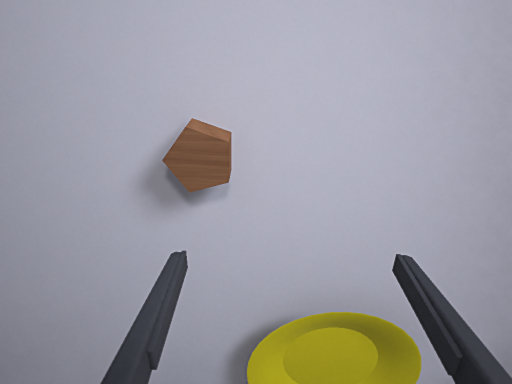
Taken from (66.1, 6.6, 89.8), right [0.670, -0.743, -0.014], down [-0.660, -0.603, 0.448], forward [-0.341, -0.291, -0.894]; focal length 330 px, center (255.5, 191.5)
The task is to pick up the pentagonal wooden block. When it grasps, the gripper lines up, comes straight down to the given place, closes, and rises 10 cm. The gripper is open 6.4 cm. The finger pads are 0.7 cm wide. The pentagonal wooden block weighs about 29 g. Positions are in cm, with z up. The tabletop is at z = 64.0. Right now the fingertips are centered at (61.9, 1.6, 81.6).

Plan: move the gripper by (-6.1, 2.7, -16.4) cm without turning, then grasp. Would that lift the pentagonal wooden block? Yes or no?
Yes

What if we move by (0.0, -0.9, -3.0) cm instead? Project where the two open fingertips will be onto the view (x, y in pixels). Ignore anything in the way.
(219, 223) and (379, 225)

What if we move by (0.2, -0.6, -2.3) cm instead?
(214, 225) and (384, 227)

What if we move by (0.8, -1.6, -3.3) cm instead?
(247, 218) and (405, 220)

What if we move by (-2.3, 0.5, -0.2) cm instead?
(137, 287) and (328, 290)
